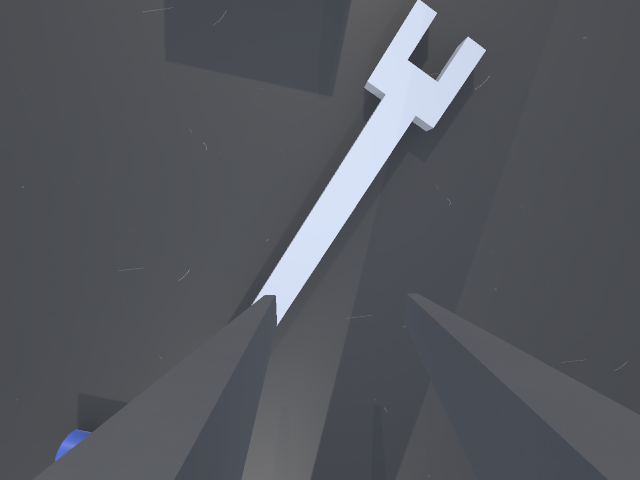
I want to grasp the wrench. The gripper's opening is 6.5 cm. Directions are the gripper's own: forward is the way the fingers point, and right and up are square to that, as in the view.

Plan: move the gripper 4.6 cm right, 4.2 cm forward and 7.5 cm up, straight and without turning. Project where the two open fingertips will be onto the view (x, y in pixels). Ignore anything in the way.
(358, 159) and (468, 158)

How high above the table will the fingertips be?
3.1 cm

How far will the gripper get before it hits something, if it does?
All the way
